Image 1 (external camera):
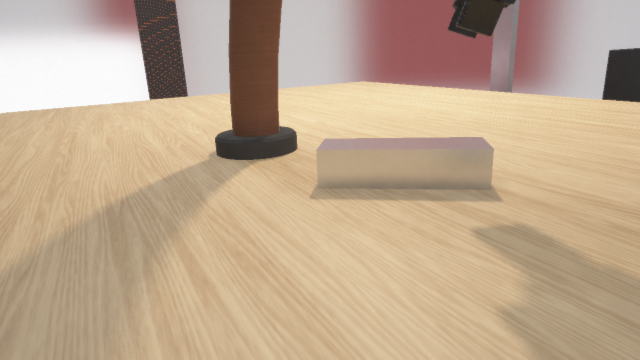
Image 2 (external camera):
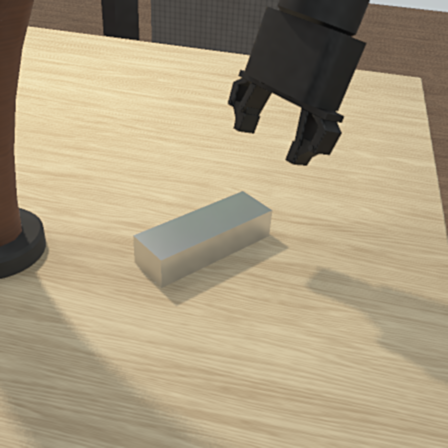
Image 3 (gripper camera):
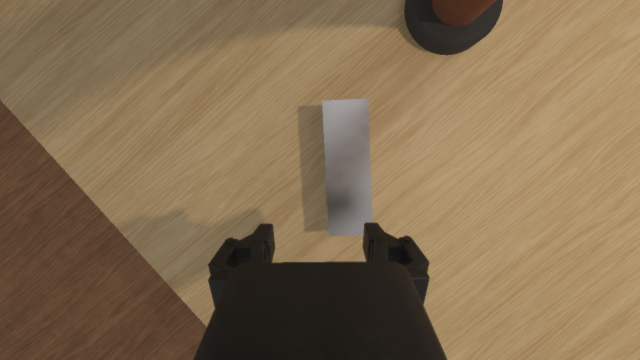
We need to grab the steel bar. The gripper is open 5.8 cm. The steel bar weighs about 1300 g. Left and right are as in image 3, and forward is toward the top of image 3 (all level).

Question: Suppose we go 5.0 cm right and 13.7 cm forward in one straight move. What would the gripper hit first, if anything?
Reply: Nothing
